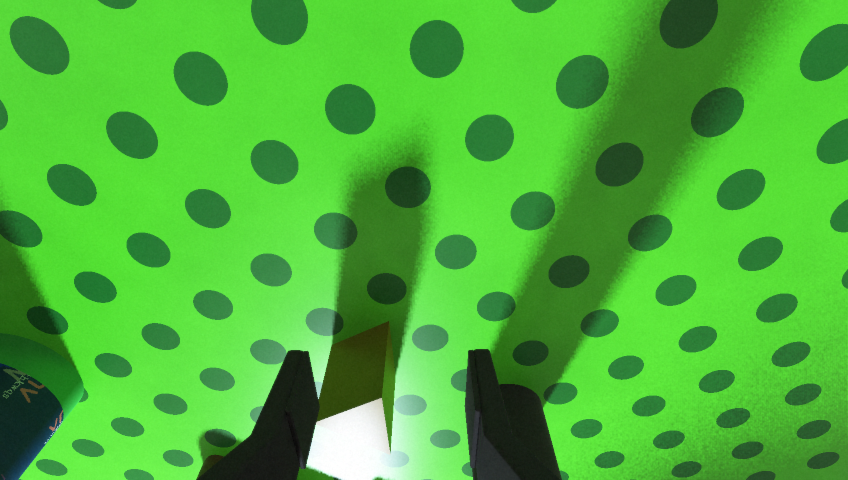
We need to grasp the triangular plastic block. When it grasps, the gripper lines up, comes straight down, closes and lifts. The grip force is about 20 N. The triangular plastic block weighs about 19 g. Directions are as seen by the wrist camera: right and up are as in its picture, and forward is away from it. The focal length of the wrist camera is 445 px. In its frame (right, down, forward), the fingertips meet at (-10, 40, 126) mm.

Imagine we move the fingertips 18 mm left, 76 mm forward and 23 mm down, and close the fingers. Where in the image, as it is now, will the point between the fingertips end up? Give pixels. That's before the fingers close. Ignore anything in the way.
(363, 377)

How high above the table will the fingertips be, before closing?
11 mm

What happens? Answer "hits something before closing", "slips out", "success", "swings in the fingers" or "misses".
success

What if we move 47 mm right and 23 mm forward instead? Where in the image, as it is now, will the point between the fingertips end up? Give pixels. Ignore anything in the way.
(536, 358)

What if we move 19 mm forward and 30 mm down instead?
(394, 451)
